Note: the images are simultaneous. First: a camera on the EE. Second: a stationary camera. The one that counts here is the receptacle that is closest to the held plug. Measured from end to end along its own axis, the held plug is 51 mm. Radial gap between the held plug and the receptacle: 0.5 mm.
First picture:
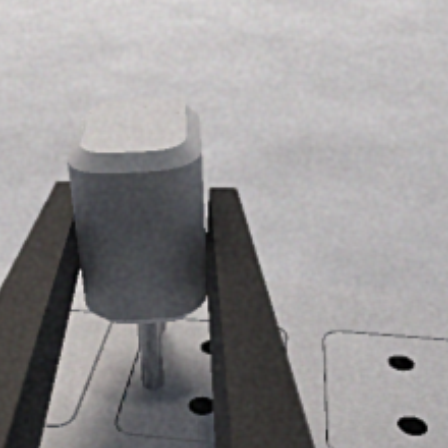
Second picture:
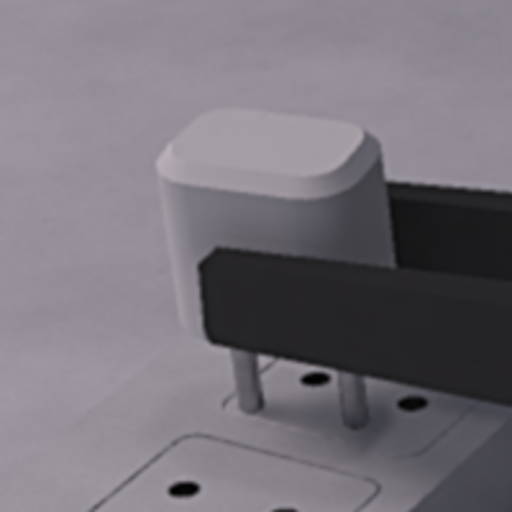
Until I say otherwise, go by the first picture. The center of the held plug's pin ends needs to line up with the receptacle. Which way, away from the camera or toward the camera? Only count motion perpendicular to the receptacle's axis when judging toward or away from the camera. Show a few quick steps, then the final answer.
The first picture: leading end at (155, 355), receptacle at (207, 374)
The second picture: leading end at (304, 416), receptacle at (363, 391)
Let g be the gap along the axis, d the offset away from the first picture's camera, and s the offset to the right in the first picture
s ≈ -10.8 mm
In the first picture it looks 3.6 mm out along the axis: 0.79 g + 0.62 d + 0.03 s = 3.6
In the second picture it looks -10.1 mm across the axis (right is positive): -0.9 d + 0.44 s = -10.1
Solving: g = 0.3 mm, d = 5.9 mm
Answer: toward
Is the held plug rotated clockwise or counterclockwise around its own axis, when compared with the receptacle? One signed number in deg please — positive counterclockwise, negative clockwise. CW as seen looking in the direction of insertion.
+8
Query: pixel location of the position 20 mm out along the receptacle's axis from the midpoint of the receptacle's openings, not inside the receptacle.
(208, 290)
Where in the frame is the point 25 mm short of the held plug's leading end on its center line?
(146, 251)
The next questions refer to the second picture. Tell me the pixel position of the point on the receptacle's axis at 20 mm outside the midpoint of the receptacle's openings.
(354, 285)
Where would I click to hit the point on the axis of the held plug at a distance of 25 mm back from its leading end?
(286, 285)
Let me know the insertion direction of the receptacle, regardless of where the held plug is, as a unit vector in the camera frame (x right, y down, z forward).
[0.03, 0.84, 0.54]
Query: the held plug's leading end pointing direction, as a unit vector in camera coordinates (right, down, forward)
[0.05, 0.82, 0.57]
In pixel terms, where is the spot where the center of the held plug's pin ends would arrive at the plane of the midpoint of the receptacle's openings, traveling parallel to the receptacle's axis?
(304, 417)
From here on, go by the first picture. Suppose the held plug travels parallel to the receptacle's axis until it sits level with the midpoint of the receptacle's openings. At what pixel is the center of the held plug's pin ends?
(155, 357)
